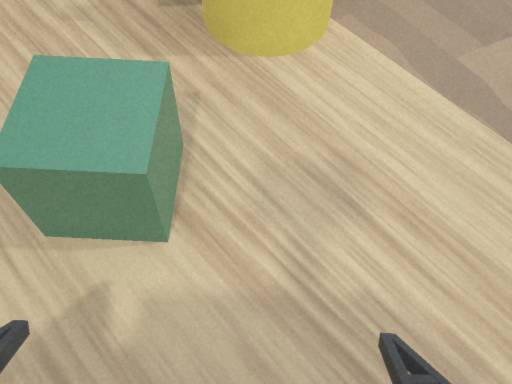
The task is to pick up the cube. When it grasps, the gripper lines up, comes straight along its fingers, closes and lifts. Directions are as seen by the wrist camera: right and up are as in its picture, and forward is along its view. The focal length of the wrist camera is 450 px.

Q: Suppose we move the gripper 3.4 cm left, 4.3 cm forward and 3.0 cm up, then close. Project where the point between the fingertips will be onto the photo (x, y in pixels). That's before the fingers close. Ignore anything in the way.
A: (121, 209)

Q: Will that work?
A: No.

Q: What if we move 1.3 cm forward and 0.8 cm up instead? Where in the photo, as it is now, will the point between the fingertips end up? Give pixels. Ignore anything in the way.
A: (209, 290)

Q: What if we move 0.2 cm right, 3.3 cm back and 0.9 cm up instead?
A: (196, 339)
